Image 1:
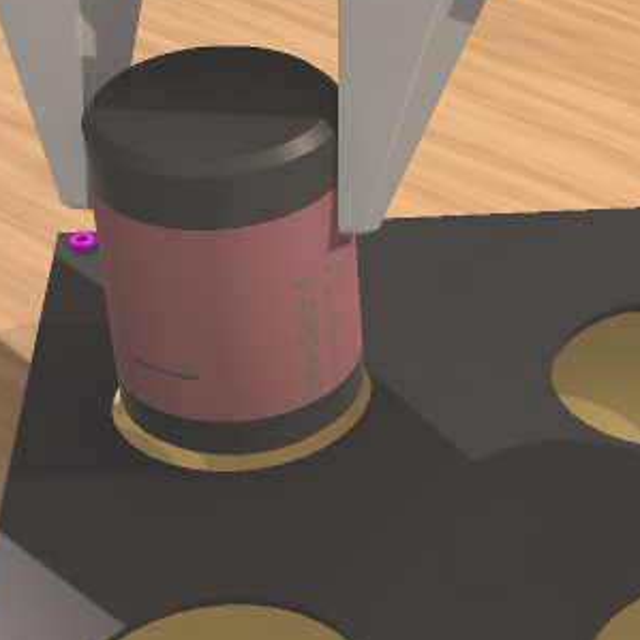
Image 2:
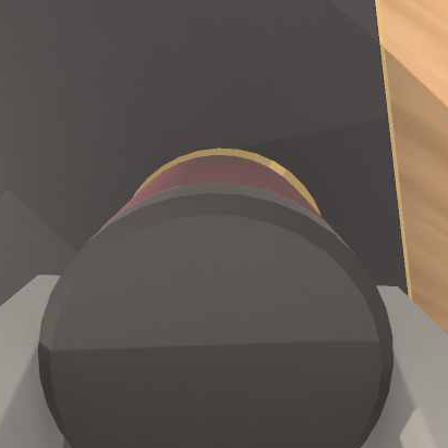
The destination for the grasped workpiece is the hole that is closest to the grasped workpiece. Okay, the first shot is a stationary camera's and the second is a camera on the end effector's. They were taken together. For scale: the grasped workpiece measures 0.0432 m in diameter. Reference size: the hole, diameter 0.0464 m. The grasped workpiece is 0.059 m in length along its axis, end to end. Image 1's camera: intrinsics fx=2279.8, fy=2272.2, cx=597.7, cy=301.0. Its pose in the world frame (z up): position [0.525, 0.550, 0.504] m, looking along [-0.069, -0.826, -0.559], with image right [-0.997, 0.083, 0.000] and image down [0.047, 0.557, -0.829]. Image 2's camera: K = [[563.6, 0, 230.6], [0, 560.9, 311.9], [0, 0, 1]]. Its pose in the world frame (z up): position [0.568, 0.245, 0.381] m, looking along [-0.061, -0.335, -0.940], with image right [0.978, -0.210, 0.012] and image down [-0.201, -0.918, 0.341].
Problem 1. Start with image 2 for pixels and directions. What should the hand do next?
It's lined up and straight, so push it straight in.
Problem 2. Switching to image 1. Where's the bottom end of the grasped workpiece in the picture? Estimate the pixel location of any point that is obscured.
(243, 388)
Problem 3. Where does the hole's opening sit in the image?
(242, 391)
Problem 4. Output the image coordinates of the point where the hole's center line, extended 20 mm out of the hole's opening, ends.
(232, 299)
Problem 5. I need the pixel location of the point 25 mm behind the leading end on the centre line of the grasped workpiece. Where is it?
(231, 272)
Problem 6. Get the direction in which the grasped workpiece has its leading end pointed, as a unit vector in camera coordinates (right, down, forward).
[0.00, 0.83, 0.56]
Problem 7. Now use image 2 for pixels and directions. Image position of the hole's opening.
(222, 257)
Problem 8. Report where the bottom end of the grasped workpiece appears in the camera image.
(220, 256)
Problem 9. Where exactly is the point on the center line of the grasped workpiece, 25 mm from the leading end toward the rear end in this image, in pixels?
(219, 291)
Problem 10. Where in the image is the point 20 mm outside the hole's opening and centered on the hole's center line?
(222, 284)
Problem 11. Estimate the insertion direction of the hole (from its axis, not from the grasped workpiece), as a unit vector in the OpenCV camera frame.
[-0.01, -0.34, 0.94]
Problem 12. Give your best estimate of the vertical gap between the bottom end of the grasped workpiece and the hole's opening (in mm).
1.1
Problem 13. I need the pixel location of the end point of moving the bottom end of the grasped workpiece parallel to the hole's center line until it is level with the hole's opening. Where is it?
(220, 255)
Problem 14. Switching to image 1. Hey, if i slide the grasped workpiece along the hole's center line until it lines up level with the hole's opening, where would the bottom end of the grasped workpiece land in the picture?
(244, 393)
